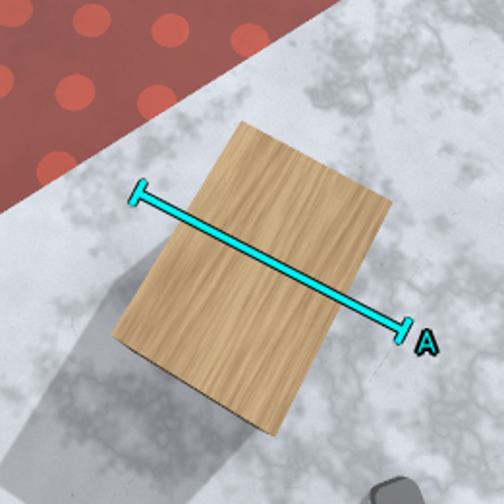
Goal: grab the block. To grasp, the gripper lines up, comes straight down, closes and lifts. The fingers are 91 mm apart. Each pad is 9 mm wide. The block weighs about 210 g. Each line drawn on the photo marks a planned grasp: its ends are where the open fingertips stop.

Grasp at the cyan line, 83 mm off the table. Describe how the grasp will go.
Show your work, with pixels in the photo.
Open fingertips: (137, 192) and (403, 330)
Way in: clear.
Between the pads: nothing. They close 9 mm short of it.
Answer: The fingers miss it, and close on air.
